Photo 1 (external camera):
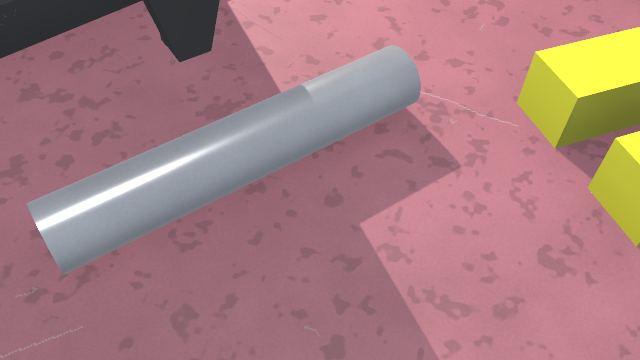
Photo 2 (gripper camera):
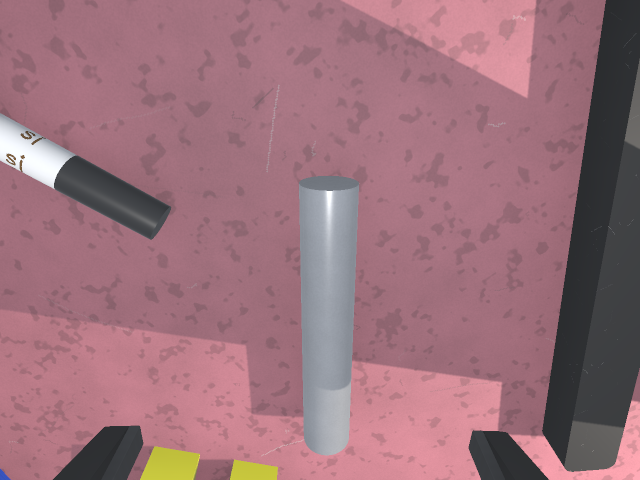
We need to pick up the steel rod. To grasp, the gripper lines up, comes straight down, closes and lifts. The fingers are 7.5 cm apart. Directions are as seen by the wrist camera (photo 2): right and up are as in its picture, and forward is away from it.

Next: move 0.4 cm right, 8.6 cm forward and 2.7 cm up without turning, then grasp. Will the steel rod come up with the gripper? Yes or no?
Yes

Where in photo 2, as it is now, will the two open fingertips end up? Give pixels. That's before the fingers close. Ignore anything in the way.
(238, 277) and (406, 281)
